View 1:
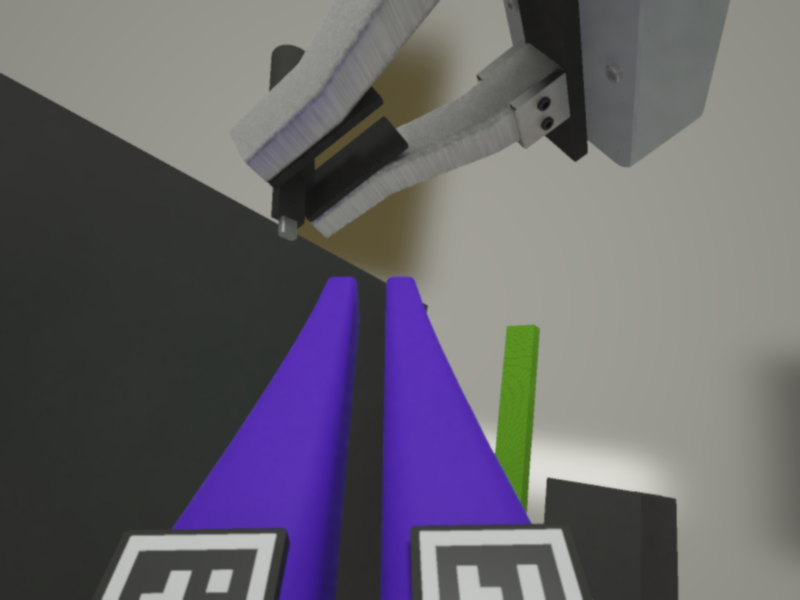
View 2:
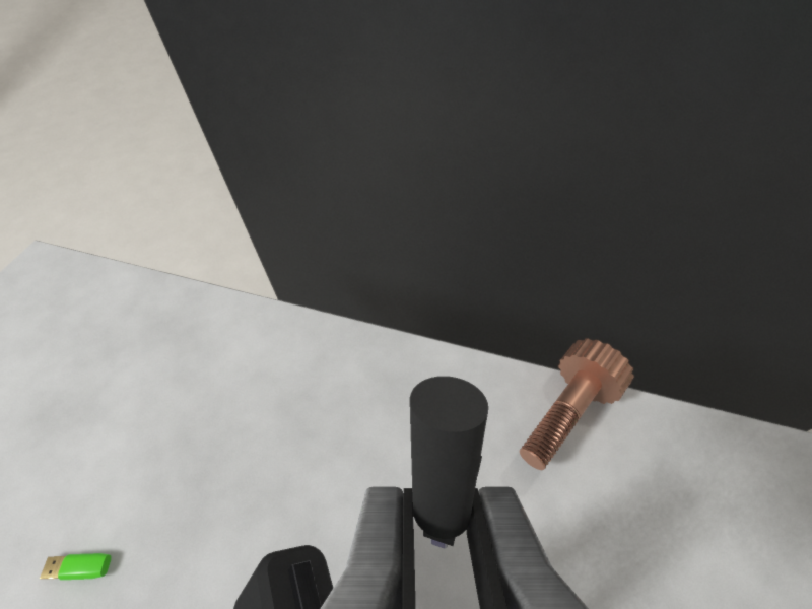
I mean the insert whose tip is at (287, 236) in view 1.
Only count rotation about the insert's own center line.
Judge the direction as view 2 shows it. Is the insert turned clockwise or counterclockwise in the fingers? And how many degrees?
Clockwise, 19 degrees
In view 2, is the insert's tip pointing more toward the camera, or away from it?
Away
